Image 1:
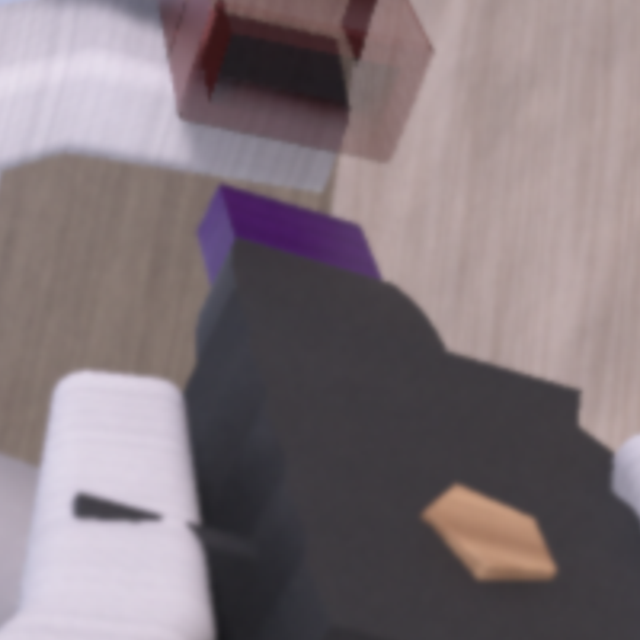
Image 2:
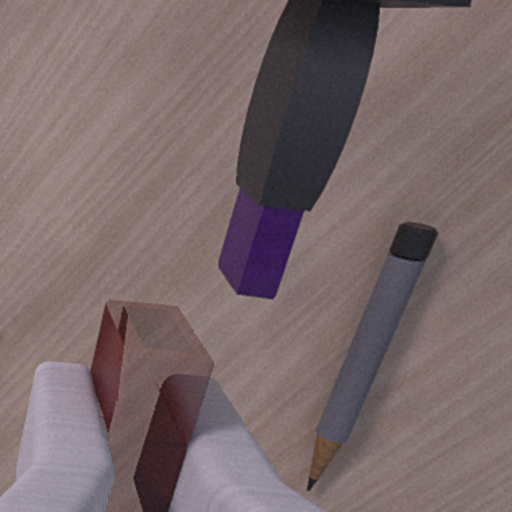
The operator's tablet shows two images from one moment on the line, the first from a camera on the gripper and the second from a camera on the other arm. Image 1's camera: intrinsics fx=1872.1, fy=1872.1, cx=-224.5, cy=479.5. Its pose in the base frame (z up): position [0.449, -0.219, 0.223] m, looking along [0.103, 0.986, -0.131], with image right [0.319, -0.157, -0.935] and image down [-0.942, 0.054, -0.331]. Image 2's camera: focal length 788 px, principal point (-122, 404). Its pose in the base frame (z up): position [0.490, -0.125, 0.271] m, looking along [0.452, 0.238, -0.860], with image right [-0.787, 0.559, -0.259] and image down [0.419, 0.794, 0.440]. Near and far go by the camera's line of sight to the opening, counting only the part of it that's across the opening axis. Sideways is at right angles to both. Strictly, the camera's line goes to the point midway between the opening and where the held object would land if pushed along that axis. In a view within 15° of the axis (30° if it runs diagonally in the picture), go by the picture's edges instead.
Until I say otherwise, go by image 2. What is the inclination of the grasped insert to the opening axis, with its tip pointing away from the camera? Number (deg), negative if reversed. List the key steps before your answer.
Tip at (244, 282)
20 mm back along its center line: (302, 95)
If it were straight, that would be at (302, 96)
The difference has a component of 1.0 px farther from the camera
At about 1.1 px/mm, that's 1.0 / 1.1 = 0.9 mm
Its rear end leans asin(0.9 / 20) = 3° that way, so its tip points closer to the camera
=> -3
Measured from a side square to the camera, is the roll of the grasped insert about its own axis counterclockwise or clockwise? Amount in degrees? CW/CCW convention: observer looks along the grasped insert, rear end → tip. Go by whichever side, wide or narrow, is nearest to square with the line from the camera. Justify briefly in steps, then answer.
Across its tip, its midline runs from (226, 280) to (261, 284)
Square to the camera, that would run from (226, 278) to (261, 286)
So it's rolled about 16° counterclockwise
=> counterclockwise, 16°
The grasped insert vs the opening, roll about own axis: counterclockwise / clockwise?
clockwise
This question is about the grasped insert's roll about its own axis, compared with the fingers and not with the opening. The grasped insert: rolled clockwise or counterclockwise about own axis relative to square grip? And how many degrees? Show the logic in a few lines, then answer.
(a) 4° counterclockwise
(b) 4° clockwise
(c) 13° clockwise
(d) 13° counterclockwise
Across its tip, its midline runs from (226, 280) to (261, 284)
Square in the fingers, that would run from (228, 281) to (259, 283)
So it's rolled about 13° clockwise
=> c
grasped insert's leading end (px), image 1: (277, 225)
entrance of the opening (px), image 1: (304, 85)
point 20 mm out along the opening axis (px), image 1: (343, 203)
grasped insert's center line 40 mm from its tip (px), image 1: (386, 558)
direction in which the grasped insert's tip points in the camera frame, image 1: [0.07, -0.57, 0.82]
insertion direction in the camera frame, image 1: [0.11, -0.55, 0.83]
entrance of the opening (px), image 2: (156, 327)
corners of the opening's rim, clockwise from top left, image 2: (123, 305), (167, 309), (194, 352), (144, 347)
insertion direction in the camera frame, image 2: [-0.07, 0.87, 0.49]
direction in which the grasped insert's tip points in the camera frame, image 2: [-0.08, 0.88, 0.46]
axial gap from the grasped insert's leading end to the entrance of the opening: 6.5 mm
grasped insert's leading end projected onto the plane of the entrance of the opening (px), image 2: (227, 334)
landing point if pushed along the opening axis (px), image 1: (267, 187)
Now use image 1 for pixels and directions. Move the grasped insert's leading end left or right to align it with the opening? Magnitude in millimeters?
right, 4.5 mm
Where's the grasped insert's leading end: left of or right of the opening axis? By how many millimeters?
left, 4.5 mm
